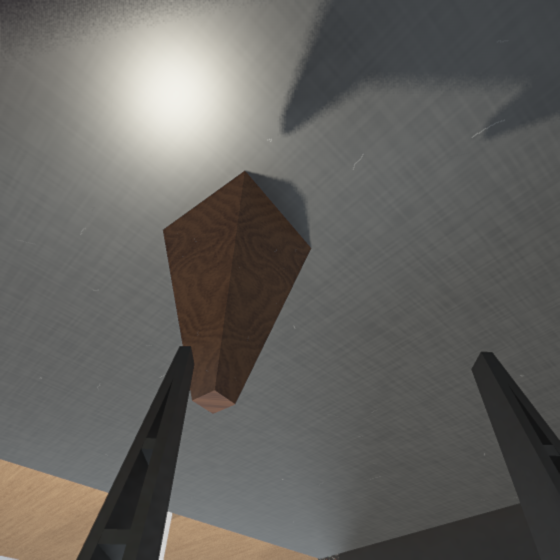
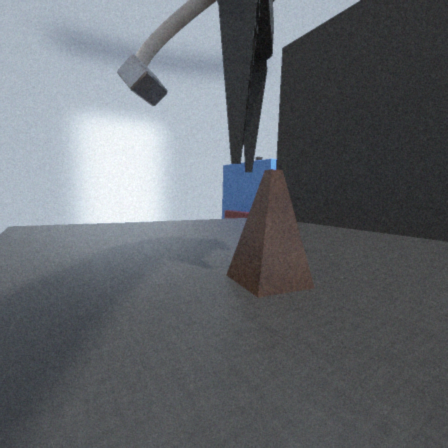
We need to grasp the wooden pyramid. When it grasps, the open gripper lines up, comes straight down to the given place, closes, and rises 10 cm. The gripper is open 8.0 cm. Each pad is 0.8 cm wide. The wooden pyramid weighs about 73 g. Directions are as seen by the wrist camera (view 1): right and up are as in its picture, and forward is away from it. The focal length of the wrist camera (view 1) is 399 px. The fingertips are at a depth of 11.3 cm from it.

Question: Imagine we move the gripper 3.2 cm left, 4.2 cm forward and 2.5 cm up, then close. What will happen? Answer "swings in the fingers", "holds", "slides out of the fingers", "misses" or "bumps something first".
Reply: slides out of the fingers

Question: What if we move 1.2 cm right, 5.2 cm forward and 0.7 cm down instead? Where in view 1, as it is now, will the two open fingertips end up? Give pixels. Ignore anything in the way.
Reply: (250, 349) and (444, 353)

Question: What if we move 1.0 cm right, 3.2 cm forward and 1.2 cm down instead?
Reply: (241, 370) and (461, 374)

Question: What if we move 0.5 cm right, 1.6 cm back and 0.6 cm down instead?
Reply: (197, 393) and (528, 399)
